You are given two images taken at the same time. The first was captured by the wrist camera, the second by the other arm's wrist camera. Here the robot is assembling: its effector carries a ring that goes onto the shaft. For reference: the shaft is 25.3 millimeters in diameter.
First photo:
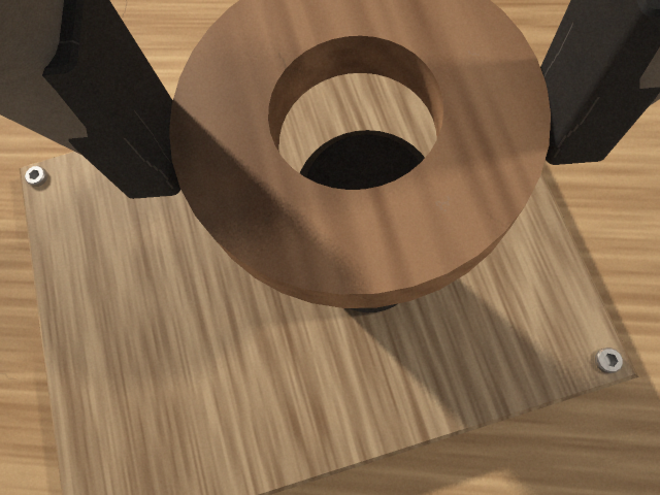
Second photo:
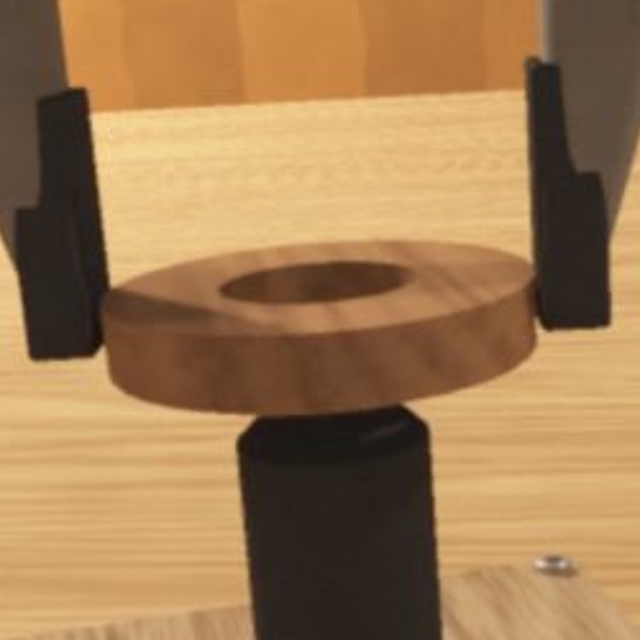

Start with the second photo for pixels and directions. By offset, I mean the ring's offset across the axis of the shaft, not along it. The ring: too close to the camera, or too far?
Too far
